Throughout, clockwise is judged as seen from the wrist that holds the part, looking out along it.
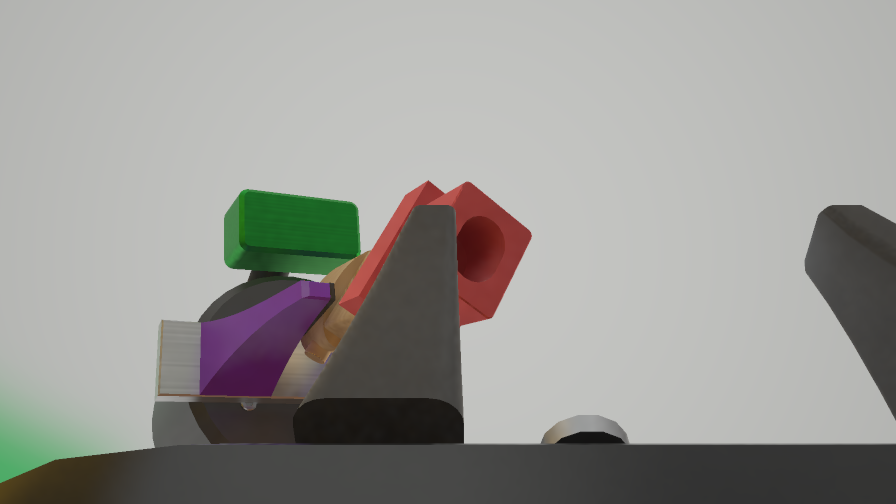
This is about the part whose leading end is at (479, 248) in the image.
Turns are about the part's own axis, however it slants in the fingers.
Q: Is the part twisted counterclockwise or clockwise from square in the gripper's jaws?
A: counterclockwise
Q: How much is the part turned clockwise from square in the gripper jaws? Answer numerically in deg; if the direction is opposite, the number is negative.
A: -30
